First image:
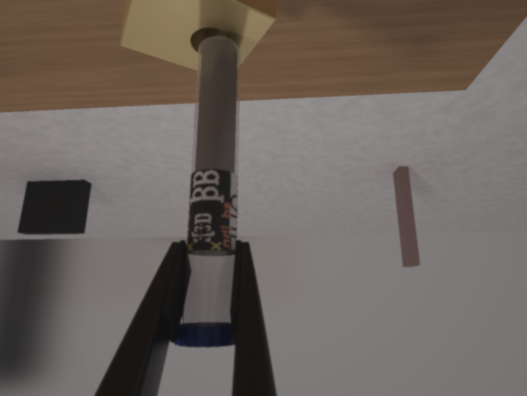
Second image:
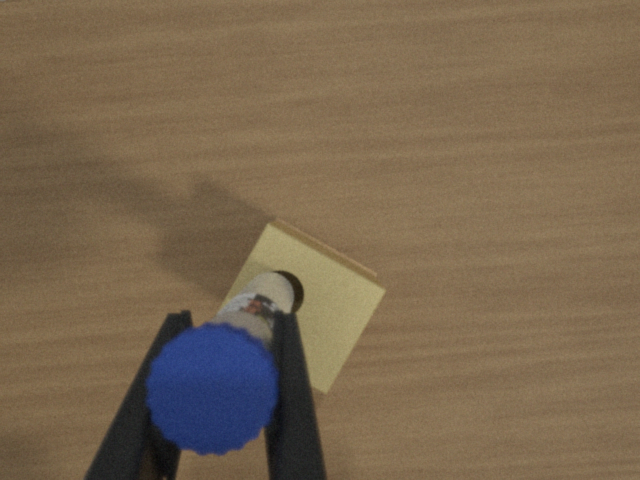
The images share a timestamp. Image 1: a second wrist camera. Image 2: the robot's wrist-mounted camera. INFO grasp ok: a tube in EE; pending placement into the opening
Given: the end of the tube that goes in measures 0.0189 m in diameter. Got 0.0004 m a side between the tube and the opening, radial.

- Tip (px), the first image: [219, 49]
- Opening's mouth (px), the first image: [212, 43]
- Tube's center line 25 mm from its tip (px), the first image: [217, 98]
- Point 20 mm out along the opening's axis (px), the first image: [210, 81]
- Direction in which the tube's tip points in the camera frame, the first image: [0.00, -0.96, 0.27]
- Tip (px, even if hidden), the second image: [270, 295]
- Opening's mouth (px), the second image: [279, 294]
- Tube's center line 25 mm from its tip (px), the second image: [263, 305]
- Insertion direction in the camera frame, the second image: [0.00, -0.04, 1.00]
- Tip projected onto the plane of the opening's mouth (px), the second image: [270, 294]
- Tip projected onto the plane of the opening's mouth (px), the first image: [220, 43]
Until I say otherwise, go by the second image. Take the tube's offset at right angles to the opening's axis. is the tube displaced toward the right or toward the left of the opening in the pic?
toward the left
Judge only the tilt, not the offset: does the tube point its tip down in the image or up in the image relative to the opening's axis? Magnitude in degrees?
0°
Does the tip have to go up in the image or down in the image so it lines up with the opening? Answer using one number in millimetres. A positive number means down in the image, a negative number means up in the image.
0
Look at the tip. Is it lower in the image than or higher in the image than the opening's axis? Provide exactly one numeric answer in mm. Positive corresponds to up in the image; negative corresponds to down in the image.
0
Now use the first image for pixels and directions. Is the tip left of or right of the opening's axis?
Right
